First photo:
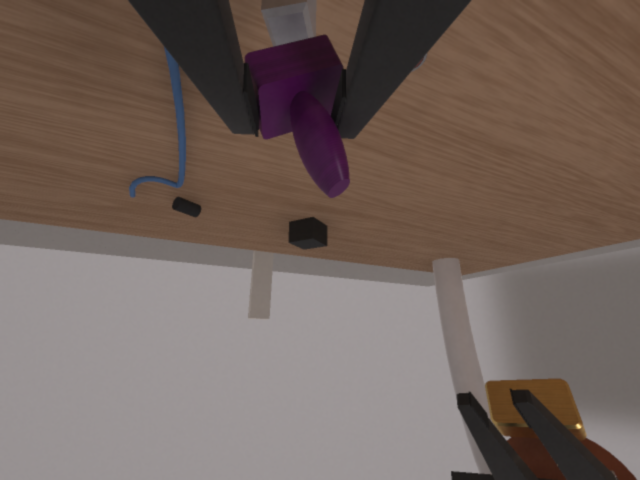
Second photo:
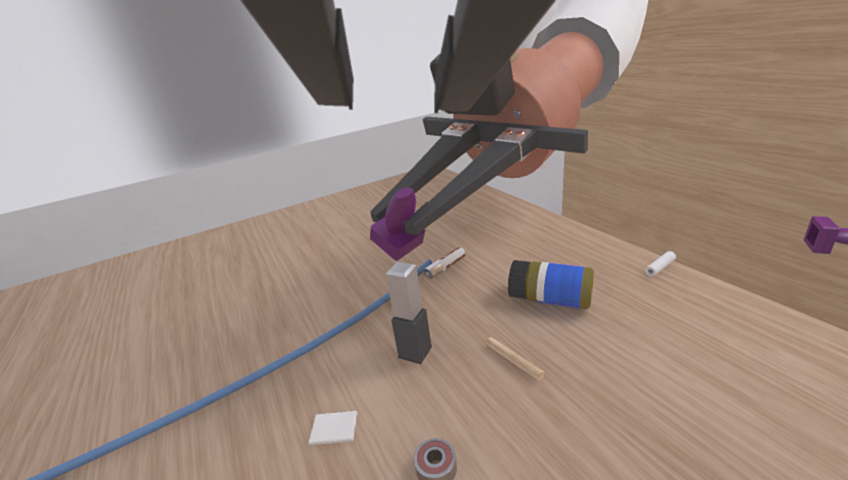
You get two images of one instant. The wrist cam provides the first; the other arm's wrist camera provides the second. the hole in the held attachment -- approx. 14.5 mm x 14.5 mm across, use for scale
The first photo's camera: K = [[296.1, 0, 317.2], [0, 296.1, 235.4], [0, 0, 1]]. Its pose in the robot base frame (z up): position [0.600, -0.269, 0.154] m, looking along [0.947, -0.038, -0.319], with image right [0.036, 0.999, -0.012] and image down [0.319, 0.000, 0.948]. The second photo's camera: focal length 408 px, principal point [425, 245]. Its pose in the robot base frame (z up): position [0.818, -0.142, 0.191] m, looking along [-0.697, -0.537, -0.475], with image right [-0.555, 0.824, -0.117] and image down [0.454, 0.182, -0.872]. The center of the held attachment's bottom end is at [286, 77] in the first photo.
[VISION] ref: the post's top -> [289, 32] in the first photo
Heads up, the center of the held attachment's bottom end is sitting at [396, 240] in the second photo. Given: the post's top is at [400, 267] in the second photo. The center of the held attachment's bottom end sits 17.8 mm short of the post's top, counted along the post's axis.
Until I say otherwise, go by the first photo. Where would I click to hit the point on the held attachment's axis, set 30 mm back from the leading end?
[329, 169]
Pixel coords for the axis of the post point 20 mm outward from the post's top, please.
[286, 84]
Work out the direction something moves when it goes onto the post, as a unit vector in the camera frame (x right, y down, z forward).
[0.01, -0.95, 0.32]
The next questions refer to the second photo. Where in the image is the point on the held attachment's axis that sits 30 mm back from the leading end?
[402, 201]
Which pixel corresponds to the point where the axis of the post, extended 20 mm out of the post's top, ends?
[395, 237]
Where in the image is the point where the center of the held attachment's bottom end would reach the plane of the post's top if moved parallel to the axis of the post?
[401, 267]
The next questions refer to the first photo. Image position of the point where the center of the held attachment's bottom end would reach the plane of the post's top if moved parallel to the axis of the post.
[289, 31]
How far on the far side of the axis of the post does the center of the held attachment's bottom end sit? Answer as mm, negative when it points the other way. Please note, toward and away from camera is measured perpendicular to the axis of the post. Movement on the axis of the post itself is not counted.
-0.5
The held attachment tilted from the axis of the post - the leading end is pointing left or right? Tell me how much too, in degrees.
Left, 25°
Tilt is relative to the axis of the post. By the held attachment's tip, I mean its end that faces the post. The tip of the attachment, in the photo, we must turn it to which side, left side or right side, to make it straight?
right
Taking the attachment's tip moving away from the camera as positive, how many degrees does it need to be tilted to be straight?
3°
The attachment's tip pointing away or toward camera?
toward
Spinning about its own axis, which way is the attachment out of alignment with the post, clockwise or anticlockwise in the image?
It's out clockwise.
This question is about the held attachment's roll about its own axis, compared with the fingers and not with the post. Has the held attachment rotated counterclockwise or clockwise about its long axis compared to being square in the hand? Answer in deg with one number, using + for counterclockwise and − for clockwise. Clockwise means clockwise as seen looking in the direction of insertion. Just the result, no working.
-2
